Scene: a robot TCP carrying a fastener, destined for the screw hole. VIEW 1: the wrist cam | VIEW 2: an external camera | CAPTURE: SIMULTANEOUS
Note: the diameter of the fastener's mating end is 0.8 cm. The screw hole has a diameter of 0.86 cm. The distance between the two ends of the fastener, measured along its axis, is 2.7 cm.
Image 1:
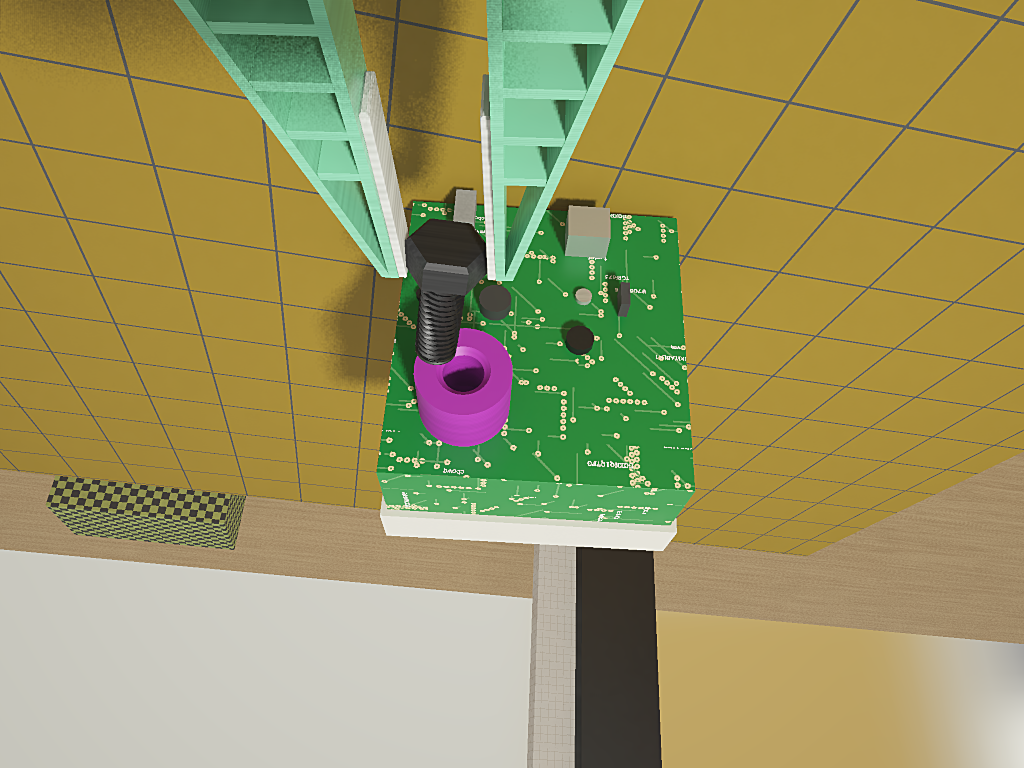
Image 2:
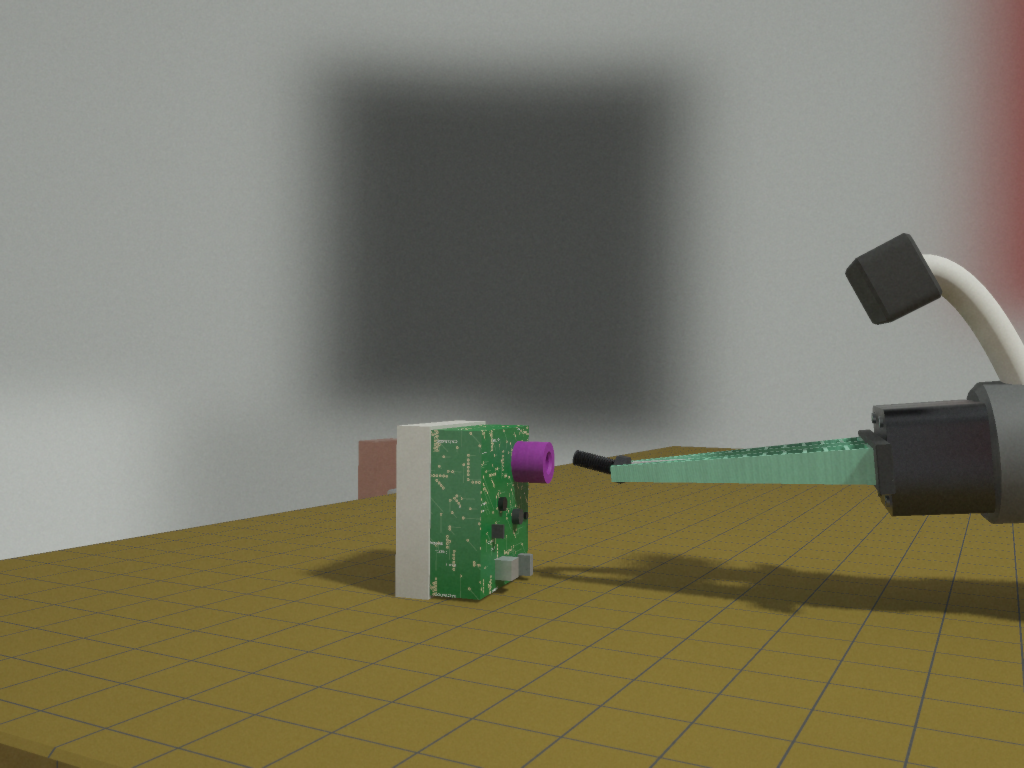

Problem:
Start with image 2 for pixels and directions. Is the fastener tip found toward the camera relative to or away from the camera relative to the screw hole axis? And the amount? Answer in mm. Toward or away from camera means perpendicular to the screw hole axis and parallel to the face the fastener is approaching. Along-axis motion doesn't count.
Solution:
4.7 mm away

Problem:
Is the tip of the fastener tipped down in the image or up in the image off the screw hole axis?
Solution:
up

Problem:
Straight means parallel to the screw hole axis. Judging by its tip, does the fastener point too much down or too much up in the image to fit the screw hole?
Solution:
up

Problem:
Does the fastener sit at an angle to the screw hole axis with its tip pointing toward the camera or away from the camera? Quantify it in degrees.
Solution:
5° away
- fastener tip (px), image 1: [435, 350]
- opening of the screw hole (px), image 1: [463, 370]
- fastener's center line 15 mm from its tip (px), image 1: [442, 293]
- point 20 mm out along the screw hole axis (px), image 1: [462, 317]
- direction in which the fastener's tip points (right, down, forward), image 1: [-0.16, 0.63, 0.76]
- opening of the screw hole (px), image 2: [548, 462]
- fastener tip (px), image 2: [575, 457]
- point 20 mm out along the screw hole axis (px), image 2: [588, 464]
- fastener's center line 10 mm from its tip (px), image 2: [594, 462]
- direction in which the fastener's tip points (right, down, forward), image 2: [-0.89, -0.21, 0.41]
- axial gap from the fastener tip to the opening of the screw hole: 12.2 mm
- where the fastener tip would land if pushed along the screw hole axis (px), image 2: [551, 456]
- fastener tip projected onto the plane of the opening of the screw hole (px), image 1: [438, 380]

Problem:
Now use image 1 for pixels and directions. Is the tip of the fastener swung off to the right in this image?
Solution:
No.

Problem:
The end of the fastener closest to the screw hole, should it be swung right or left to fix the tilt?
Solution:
It should be swung right.
